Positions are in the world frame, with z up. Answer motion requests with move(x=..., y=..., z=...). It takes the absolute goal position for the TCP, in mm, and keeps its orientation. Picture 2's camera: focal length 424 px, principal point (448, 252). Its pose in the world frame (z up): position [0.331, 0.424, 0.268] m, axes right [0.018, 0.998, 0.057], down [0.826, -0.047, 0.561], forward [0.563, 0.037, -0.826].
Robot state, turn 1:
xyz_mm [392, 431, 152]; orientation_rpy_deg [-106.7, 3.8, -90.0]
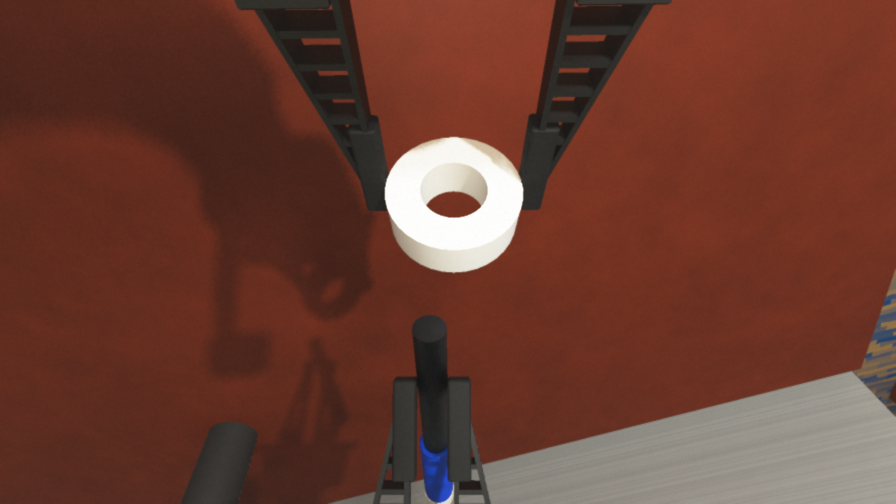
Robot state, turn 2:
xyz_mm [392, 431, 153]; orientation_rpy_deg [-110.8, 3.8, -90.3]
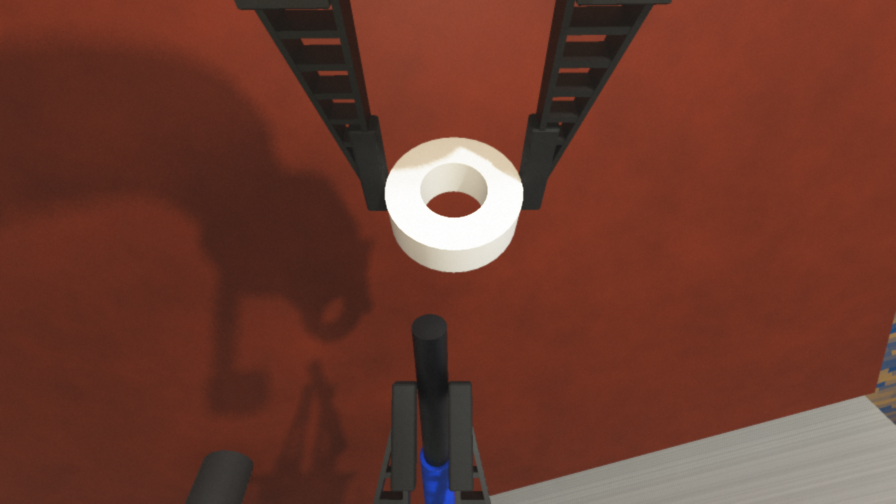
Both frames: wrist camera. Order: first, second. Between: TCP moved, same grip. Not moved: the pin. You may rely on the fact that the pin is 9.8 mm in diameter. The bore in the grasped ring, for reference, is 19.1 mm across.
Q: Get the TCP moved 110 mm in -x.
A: move(x=282, y=431, z=153)
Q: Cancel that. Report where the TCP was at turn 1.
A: [392, 431, 152]
